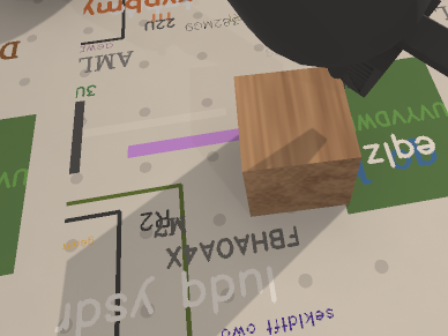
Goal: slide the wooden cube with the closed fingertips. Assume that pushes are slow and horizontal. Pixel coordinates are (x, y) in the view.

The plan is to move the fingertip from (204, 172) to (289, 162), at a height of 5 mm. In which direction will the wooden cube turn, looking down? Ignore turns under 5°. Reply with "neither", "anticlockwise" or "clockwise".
neither

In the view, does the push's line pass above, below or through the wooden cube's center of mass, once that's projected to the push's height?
Through it

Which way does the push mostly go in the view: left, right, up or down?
right
